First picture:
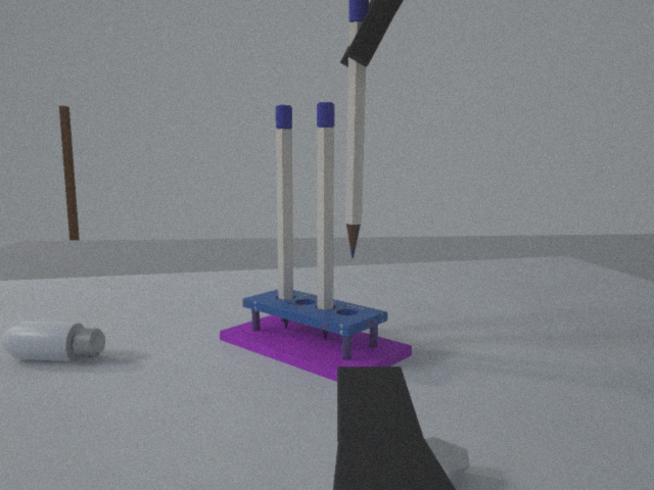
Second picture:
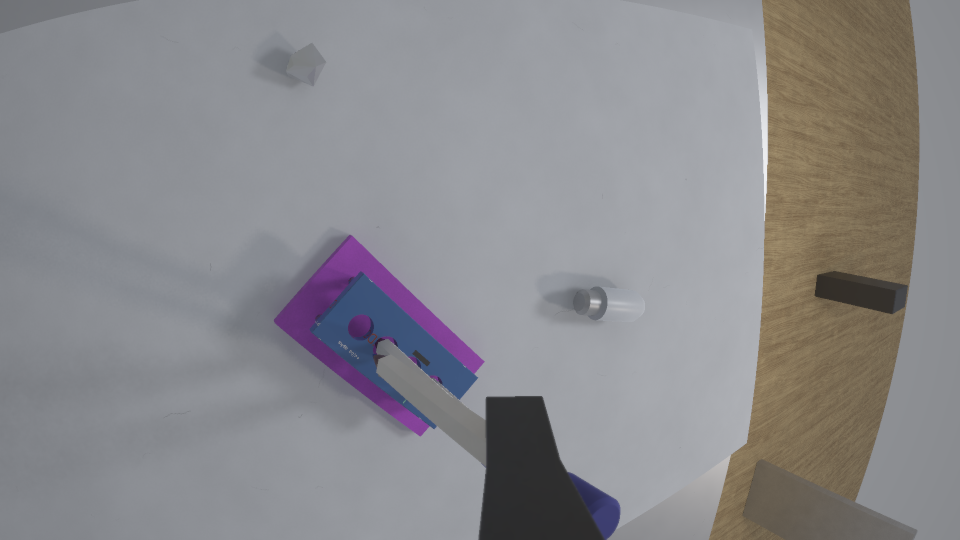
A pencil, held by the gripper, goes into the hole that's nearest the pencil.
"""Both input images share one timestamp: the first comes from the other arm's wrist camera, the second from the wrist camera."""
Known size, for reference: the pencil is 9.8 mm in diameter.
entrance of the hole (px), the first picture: [347, 312]
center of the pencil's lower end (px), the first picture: [352, 257]
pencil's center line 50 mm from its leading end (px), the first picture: [354, 168]
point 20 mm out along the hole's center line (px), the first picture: [347, 277]
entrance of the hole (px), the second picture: [361, 327]
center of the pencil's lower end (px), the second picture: [373, 355]
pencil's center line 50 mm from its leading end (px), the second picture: [417, 390]
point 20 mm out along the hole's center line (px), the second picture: [373, 340]
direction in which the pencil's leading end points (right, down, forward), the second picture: [-0.47, -0.06, 0.88]
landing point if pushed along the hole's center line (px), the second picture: [354, 333]
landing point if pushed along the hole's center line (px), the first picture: [352, 310]
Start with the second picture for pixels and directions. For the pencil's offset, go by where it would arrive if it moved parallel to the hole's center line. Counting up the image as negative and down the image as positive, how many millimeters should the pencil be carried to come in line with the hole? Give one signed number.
-2.5 mm
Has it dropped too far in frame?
Yes
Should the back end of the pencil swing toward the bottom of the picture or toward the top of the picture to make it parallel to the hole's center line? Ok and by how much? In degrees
down, 6 degrees
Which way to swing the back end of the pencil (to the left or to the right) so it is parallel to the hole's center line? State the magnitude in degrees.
0 degrees
